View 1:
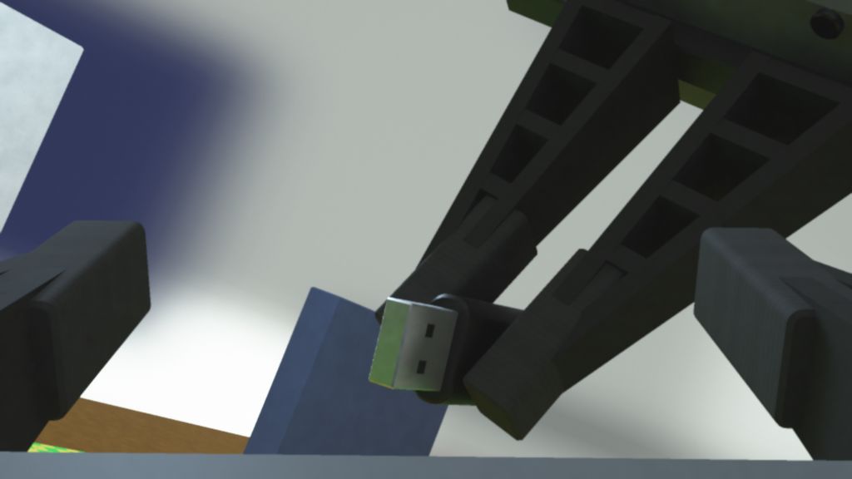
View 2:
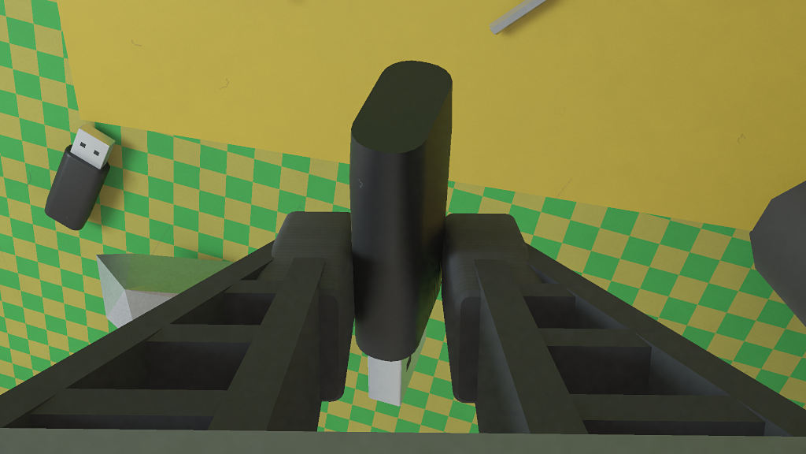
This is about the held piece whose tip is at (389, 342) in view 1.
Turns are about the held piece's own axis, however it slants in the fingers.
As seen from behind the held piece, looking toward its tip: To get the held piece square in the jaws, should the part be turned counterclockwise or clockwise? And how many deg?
Counterclockwise, 17°
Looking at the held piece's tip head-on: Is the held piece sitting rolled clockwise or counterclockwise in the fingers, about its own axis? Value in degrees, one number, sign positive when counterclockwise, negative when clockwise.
+17
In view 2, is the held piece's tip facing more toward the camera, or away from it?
Away
